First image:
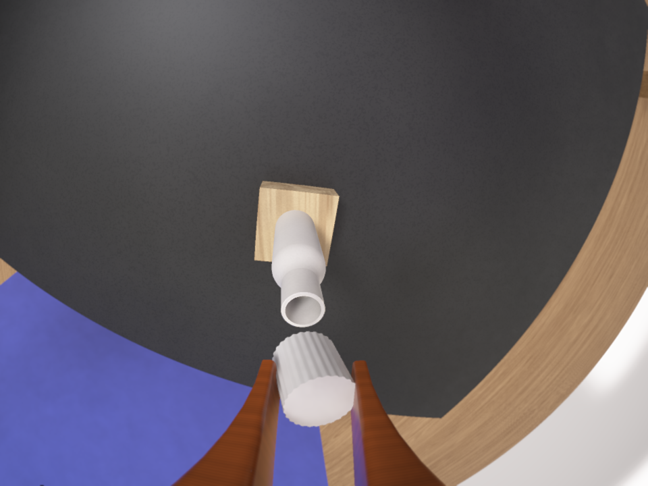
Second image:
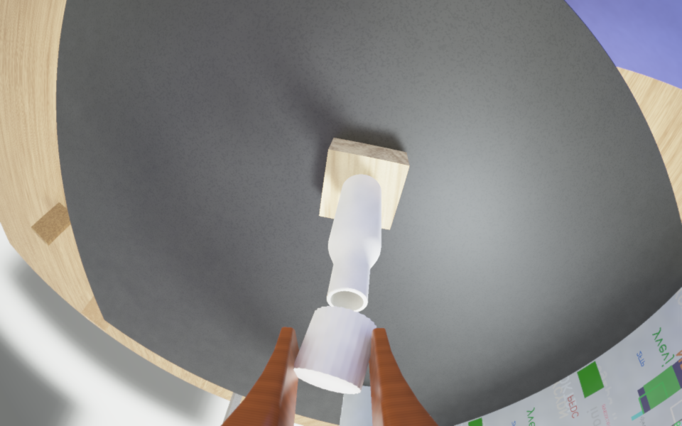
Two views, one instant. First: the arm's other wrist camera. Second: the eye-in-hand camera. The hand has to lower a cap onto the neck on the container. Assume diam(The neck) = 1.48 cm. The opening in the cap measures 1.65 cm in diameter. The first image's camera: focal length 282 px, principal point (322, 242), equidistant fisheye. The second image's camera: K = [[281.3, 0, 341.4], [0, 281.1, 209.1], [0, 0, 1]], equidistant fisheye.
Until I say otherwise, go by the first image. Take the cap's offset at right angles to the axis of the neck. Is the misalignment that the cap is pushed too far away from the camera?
Yes
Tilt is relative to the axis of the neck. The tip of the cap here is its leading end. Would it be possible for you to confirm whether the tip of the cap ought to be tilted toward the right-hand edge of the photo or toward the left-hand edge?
It ought to be tilted toward the right-hand edge.
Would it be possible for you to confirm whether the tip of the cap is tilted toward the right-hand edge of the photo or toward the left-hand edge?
It is tilted toward the left-hand edge.
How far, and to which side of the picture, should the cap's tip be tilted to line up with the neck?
9.2° to the right
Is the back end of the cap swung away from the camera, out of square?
No
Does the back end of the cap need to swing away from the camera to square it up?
Yes
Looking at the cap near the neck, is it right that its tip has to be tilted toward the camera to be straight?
Yes
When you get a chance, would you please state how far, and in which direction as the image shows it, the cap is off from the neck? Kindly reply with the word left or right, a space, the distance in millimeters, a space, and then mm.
left 1.2 mm
